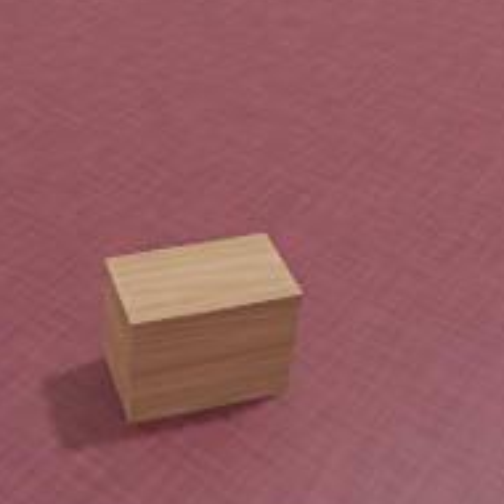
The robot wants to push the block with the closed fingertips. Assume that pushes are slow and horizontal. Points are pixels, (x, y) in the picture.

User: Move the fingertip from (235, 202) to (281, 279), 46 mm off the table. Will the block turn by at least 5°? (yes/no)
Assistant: yes
